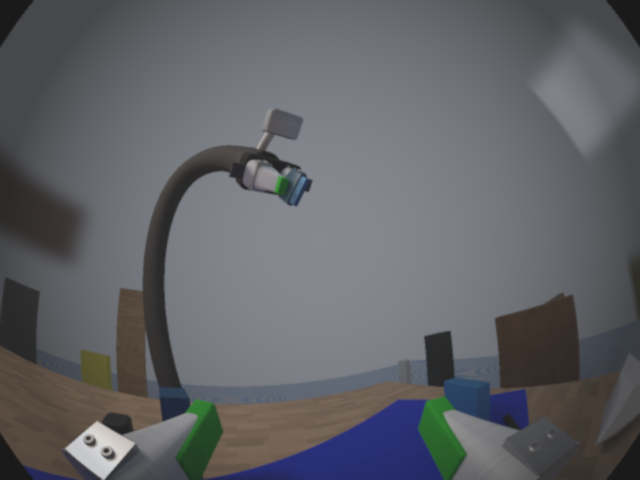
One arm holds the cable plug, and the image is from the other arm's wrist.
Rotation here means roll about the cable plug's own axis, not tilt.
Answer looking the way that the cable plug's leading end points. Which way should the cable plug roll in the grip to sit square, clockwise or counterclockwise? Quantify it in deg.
clockwise, 10°
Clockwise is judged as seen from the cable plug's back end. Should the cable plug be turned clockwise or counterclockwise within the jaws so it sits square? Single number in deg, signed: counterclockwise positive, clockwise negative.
-10
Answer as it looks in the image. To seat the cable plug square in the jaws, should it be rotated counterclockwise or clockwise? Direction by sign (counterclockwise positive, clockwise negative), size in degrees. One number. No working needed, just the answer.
10
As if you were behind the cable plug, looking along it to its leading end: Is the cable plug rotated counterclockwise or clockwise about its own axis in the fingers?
counterclockwise
